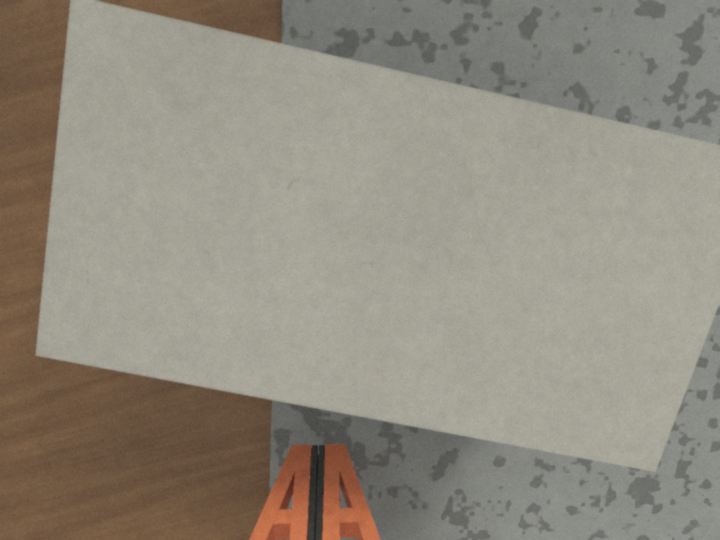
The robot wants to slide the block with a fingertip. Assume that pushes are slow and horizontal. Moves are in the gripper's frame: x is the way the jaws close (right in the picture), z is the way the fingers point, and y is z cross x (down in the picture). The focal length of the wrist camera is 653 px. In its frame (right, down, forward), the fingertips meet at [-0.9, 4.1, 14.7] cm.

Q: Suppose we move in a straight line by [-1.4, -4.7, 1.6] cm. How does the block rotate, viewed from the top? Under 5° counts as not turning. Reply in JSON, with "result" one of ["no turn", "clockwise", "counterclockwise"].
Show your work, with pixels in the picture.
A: The push goes from [318, 451] to [242, 236].
In the picture, it goes mostly up.
The center of mass is at [382, 219]. Projected to the push's height, it's at [376, 200].
The push's line passes left of the center of mass.
Pushing up, left of the center of mass, turns it clockwise.
Answer: {"result": "clockwise"}

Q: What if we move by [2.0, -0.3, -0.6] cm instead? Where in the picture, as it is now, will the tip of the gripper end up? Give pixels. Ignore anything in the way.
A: [409, 463]

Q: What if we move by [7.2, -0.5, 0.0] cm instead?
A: [641, 430]

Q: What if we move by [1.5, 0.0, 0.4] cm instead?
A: [386, 436]

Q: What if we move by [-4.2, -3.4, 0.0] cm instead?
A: [95, 339]

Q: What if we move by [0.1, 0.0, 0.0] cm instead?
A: [325, 450]
